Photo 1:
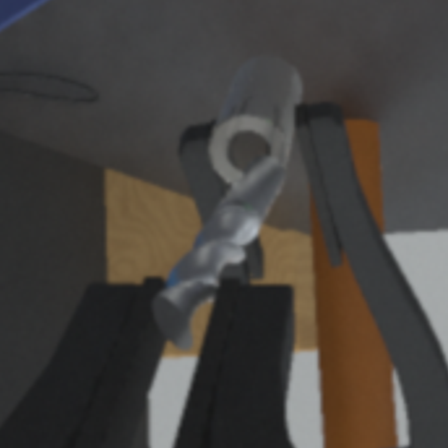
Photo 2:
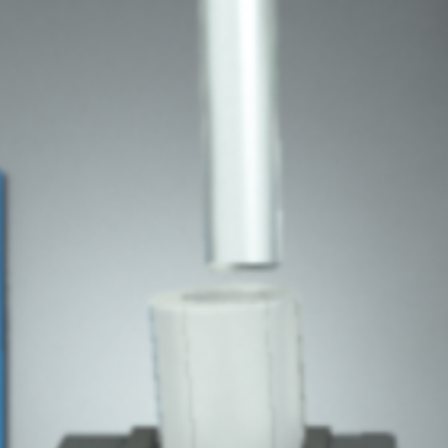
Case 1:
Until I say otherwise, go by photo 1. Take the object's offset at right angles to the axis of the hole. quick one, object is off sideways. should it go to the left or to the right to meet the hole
to the left
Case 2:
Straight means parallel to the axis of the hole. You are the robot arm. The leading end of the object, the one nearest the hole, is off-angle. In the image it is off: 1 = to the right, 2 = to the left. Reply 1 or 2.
1
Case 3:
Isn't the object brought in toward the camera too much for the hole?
No
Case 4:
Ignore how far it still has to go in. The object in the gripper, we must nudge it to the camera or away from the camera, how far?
To the camera, 2.0 mm.
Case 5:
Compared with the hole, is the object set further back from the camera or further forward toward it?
Further back
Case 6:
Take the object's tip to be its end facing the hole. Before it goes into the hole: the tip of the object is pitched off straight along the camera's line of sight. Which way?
Away from the lens
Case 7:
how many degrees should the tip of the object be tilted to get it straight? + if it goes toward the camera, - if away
+10°
